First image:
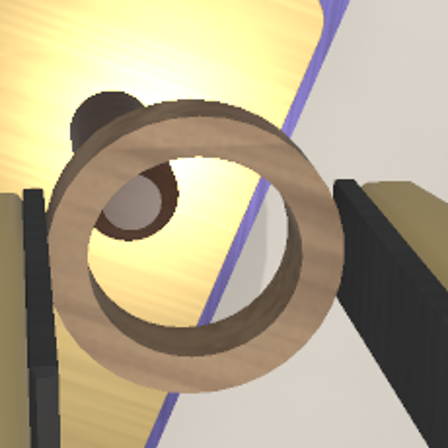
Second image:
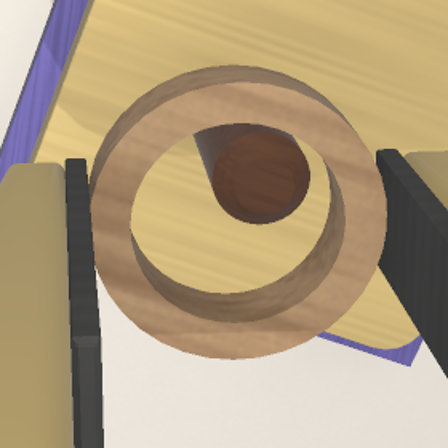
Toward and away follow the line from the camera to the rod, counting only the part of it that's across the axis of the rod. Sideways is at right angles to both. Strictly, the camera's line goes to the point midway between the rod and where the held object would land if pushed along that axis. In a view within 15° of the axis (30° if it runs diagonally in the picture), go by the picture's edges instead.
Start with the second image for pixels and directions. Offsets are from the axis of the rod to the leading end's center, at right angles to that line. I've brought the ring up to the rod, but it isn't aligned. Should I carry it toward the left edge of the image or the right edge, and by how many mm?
The right edge, 3.7 mm

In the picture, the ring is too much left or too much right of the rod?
Too much left

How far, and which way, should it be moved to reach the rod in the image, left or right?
3.7 mm right

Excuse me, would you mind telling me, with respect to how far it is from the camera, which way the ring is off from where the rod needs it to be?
Too near the camera
